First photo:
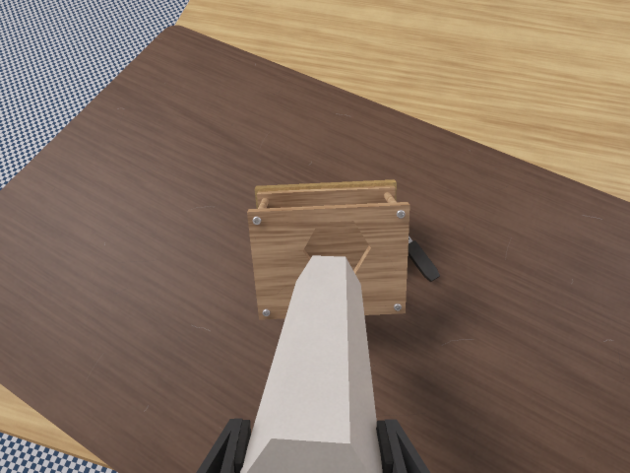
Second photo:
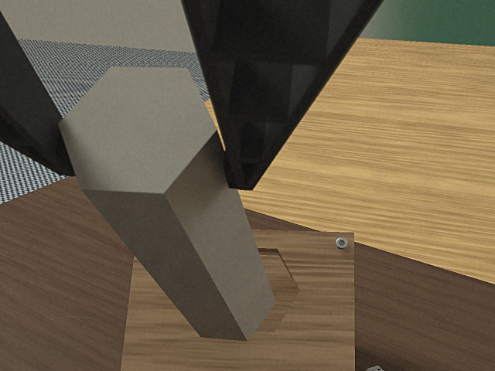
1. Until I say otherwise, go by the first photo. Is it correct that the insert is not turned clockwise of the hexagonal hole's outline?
No
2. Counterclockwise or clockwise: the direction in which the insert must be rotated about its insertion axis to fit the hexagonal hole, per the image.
counterclockwise
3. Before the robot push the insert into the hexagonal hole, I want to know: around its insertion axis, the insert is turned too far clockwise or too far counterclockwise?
Too far clockwise
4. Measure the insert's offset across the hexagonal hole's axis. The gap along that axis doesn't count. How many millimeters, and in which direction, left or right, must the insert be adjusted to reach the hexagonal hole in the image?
7.4 mm, right
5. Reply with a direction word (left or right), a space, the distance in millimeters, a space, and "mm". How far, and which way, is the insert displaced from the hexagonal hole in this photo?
left 7.4 mm
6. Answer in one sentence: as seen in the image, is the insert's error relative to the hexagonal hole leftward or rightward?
Its error is leftward.
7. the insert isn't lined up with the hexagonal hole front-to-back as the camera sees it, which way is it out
back, away from the camera
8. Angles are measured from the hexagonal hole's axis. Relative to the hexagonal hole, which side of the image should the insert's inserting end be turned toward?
Left
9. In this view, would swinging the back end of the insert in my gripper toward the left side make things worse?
Yes
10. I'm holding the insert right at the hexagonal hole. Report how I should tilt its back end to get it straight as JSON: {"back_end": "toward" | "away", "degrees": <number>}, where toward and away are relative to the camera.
{"back_end": "away", "degrees": 5}
